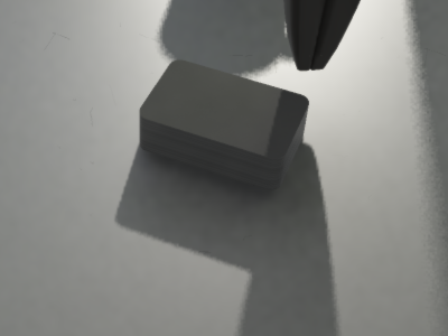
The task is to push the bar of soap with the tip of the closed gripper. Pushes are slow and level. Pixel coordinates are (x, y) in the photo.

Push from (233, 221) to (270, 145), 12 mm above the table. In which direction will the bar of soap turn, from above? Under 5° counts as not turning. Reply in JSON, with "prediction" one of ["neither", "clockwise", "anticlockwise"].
{"prediction": "anticlockwise"}
